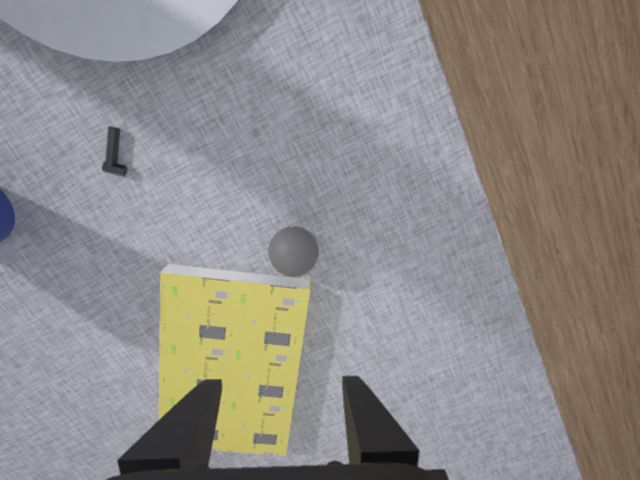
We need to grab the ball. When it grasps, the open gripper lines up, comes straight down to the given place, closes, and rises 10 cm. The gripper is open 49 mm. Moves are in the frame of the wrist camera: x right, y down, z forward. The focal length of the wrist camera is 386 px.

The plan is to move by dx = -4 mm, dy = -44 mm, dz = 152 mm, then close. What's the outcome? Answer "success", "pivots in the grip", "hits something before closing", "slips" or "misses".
slips

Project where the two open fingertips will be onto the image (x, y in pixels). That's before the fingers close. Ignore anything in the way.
[264, 258] and [325, 257]

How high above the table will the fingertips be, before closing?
37 mm

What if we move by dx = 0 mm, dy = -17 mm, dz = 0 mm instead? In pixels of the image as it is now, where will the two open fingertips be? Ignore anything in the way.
[222, 341] and [341, 339]

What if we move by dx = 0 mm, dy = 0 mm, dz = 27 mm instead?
[236, 362] and [338, 359]

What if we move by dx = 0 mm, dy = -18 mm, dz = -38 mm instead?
[190, 369] and [348, 366]

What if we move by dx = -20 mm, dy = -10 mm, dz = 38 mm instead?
[202, 335] and [298, 333]

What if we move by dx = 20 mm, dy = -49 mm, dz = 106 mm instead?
[291, 253] and [362, 252]

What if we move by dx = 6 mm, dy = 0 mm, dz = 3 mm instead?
[239, 380] and [356, 377]

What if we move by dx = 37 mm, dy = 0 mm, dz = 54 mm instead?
[315, 346] and [403, 344]

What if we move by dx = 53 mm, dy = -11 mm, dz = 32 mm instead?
[347, 337] and [445, 335]
